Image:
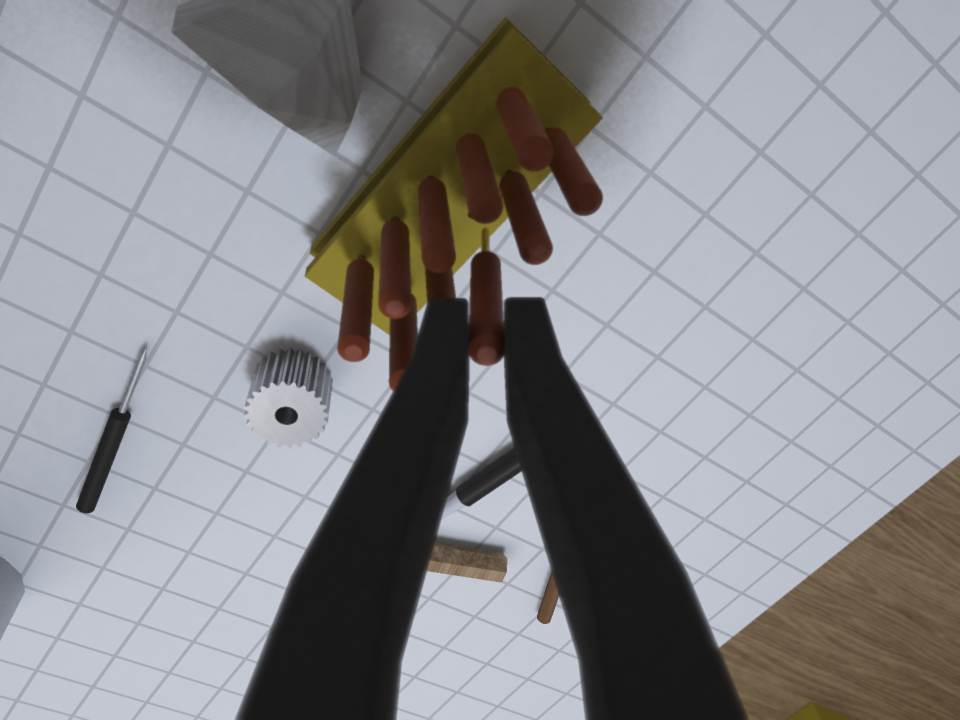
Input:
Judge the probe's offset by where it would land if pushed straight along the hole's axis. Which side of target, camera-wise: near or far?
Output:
Far.
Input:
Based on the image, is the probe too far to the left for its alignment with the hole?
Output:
No
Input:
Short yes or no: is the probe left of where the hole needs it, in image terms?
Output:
No
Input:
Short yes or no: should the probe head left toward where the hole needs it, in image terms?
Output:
Yes
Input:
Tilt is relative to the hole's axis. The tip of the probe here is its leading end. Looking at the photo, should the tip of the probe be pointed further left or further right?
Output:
It should be pointed further left.
